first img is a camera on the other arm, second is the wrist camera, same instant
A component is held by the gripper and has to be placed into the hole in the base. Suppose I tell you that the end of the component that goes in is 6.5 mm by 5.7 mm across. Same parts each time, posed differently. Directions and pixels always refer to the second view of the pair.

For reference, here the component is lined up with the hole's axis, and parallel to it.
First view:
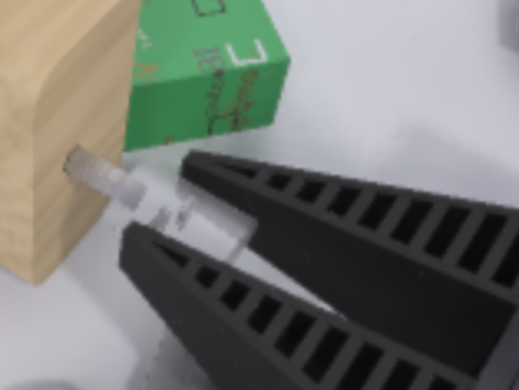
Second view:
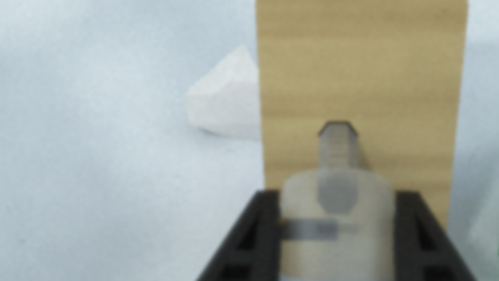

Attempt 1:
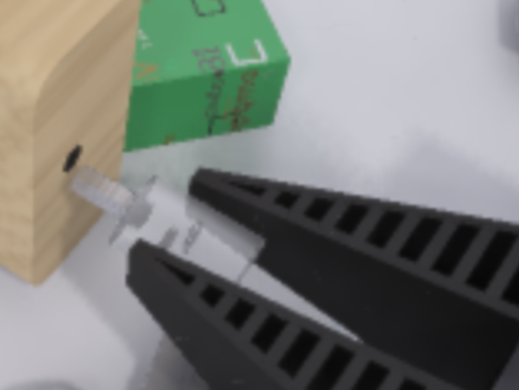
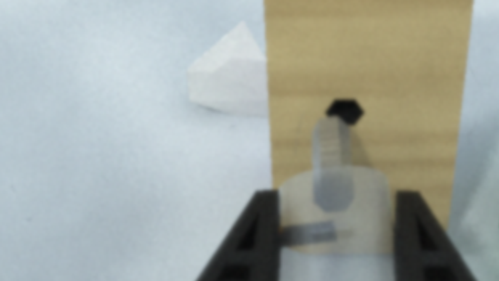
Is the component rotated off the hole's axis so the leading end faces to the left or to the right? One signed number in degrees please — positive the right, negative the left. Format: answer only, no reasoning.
-2
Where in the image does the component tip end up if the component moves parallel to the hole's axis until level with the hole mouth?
[330, 115]
